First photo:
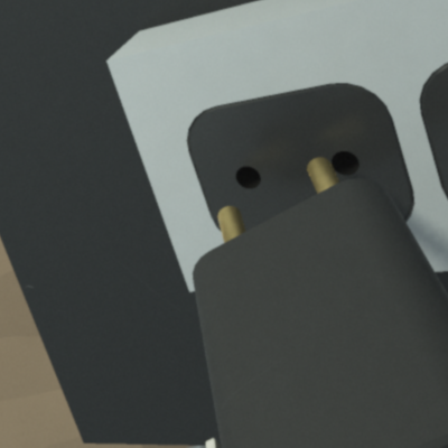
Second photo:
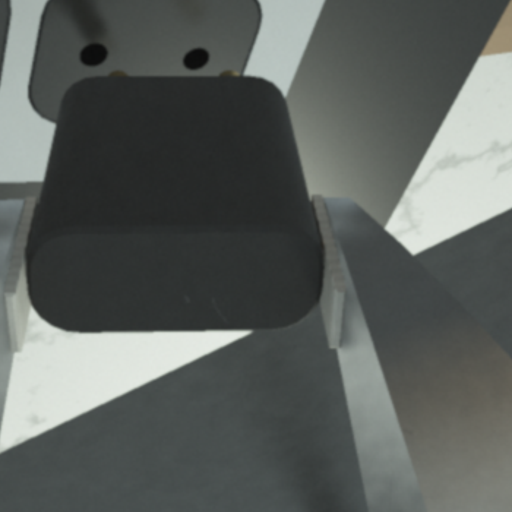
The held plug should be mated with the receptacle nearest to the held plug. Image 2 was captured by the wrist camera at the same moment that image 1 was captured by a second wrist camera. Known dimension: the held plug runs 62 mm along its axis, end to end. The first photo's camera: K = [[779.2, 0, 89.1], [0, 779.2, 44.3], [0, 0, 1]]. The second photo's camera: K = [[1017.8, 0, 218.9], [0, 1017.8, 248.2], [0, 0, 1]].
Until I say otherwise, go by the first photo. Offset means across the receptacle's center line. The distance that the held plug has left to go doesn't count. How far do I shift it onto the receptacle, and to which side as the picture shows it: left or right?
2.6 mm to the right

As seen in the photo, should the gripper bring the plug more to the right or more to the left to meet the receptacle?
It should bring it more to the right.

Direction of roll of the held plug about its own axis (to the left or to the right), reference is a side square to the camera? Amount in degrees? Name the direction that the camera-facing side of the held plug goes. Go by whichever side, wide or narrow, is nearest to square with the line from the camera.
13 deg left

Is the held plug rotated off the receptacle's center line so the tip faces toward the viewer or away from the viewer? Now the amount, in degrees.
1 deg toward

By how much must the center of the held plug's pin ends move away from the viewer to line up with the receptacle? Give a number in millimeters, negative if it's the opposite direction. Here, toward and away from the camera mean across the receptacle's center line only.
-1.9

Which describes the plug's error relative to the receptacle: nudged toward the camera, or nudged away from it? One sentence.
It's nudged away from the camera.

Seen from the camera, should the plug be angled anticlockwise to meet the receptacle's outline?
No

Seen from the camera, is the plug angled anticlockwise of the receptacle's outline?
Yes

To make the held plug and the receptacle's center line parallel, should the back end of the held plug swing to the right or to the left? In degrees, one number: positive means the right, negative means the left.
-23
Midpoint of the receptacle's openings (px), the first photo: [295, 170]
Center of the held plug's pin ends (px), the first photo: [273, 190]
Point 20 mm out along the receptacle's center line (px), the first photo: [277, 223]
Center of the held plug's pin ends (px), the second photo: [173, 81]
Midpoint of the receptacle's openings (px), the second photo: [146, 57]
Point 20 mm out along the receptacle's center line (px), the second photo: [177, 132]
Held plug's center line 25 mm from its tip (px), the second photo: [174, 145]
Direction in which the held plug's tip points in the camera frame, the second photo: [-0.04, -0.53, 0.85]
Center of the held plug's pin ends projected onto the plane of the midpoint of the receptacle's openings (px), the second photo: [163, 57]
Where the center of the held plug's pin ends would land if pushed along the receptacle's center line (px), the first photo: [279, 173]
